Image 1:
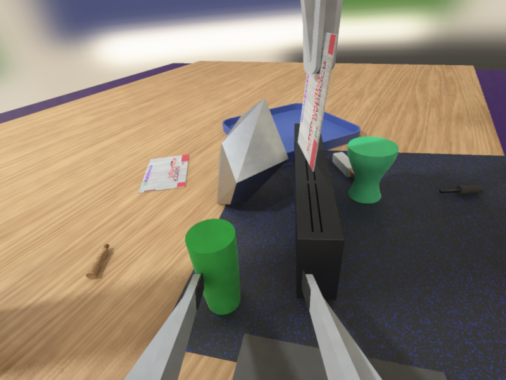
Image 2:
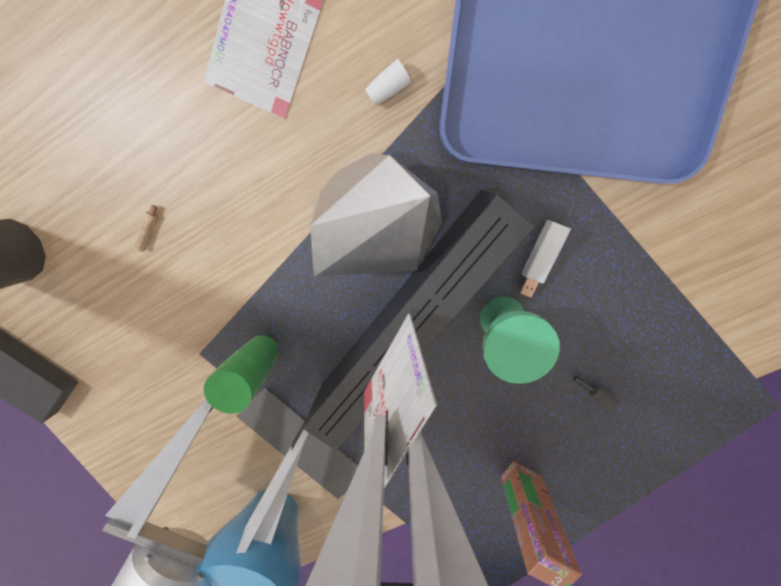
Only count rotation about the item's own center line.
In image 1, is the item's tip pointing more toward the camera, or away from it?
away
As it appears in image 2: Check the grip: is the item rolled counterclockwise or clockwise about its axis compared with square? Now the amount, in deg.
clockwise, 28 degrees
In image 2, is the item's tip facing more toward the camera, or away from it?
away
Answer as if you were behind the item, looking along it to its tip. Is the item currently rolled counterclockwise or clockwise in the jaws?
clockwise
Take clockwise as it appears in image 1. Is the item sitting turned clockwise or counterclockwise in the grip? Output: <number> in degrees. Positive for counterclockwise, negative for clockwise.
-28
